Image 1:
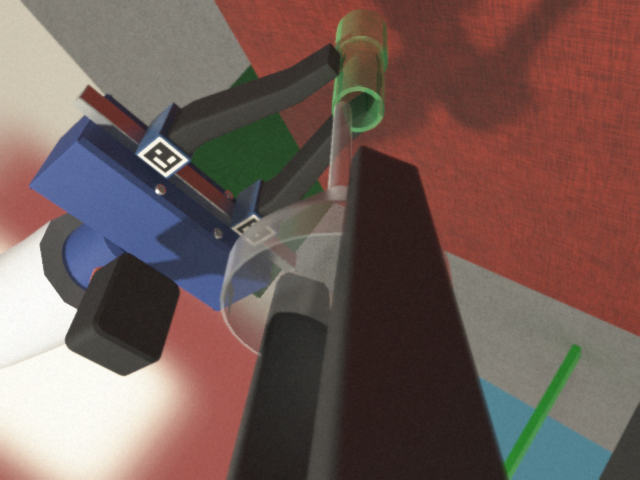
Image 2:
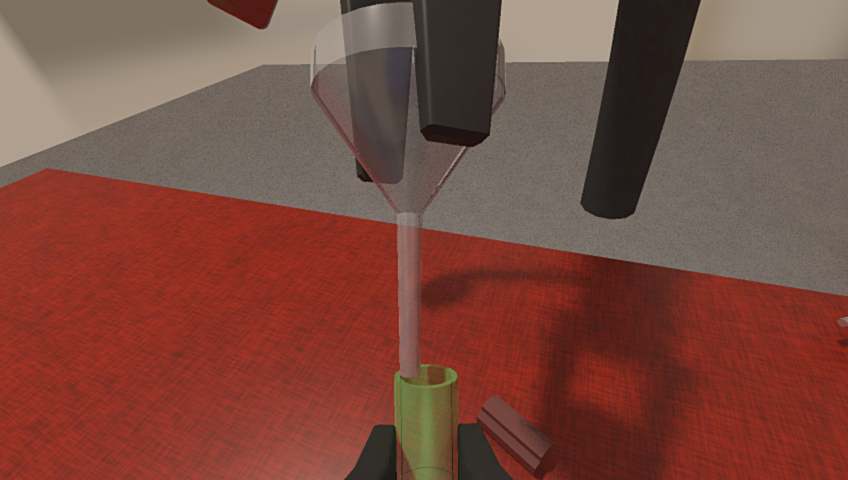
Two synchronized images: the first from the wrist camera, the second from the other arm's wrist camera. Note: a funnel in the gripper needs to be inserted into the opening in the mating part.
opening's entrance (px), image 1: (358, 110)
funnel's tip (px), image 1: (342, 108)
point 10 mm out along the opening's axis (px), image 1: (357, 126)
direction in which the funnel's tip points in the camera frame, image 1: [0.05, -0.72, 0.70]
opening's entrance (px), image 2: (425, 375)
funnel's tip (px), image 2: (410, 374)
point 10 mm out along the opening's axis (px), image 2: (425, 341)
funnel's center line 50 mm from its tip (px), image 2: (409, 201)
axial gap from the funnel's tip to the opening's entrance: 1.7 mm
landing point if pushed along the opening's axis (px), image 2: (410, 379)
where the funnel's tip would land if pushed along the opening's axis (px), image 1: (343, 106)

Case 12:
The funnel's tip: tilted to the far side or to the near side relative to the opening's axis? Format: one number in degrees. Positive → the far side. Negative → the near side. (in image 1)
+1

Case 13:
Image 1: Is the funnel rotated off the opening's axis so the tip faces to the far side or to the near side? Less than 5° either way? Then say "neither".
neither

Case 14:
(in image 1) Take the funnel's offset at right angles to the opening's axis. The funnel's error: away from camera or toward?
Toward the camera.

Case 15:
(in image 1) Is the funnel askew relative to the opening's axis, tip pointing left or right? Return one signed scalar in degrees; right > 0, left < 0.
-2

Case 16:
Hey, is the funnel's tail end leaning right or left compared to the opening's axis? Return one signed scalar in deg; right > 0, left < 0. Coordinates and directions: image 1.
+2

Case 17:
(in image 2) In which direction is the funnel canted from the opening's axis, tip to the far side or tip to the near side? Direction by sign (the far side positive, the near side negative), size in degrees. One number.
-2

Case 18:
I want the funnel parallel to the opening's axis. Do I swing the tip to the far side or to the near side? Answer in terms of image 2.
far side
